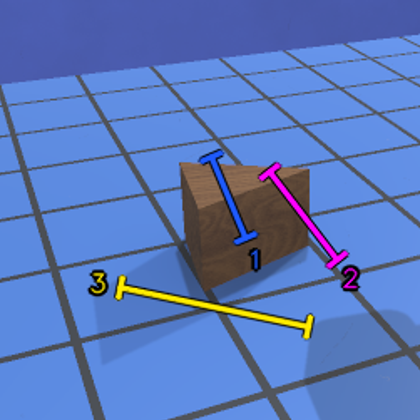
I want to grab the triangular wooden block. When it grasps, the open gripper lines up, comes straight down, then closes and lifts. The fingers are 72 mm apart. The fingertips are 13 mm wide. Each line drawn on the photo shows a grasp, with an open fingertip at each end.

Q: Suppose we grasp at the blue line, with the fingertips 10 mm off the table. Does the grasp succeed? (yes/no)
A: no
